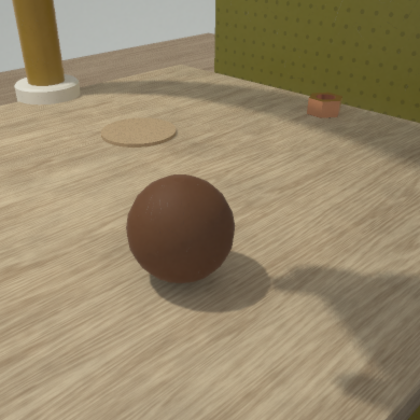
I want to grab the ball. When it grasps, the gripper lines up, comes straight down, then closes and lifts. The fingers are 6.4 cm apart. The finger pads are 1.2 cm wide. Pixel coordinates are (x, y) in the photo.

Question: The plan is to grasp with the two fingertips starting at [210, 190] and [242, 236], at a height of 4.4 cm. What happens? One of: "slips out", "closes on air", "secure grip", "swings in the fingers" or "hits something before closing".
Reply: slips out
